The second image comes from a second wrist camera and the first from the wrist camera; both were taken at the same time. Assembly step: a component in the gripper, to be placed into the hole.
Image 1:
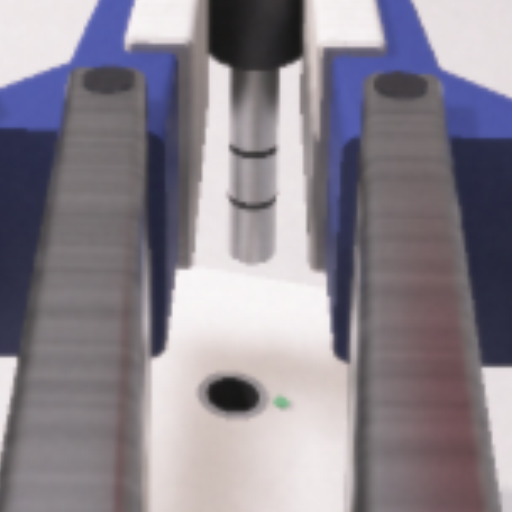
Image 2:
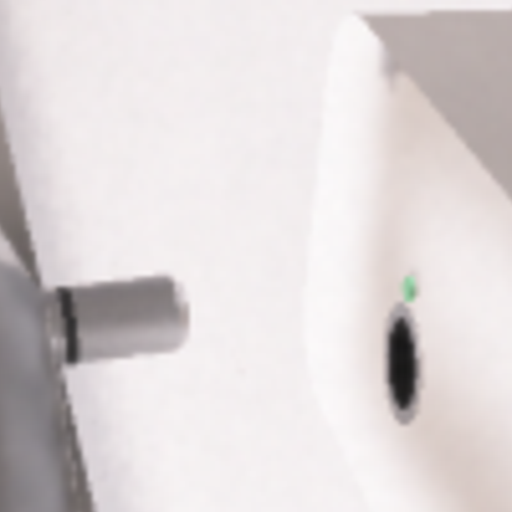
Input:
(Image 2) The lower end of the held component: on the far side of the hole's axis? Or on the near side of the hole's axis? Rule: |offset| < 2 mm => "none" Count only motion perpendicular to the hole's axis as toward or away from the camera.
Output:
Far side
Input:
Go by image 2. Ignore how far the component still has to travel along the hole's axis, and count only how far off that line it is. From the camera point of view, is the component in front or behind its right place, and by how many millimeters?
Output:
Behind, 9.5 mm
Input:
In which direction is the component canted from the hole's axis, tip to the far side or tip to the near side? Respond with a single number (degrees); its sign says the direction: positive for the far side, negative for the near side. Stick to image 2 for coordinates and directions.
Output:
-2
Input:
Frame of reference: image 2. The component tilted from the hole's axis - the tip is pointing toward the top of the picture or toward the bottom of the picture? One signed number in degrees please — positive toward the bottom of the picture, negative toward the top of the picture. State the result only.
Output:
-6
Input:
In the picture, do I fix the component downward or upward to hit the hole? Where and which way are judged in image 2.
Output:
Fix it downward in the picture.
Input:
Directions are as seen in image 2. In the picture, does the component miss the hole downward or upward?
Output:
It misses upward in the picture.
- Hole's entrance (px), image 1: [232, 395]
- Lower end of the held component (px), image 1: [251, 256]
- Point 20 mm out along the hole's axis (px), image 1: [251, 264]
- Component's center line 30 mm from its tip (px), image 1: [255, 50]
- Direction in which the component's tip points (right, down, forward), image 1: [-0.02, 0.93, 0.36]
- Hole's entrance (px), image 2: [402, 363]
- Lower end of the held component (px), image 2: [185, 310]
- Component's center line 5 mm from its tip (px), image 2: [122, 318]
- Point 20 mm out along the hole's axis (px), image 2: [134, 370]
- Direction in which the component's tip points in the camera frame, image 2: [0.99, -0.13, -0.06]
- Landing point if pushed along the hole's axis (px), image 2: [364, 306]
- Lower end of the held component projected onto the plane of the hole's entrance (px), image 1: [238, 344]
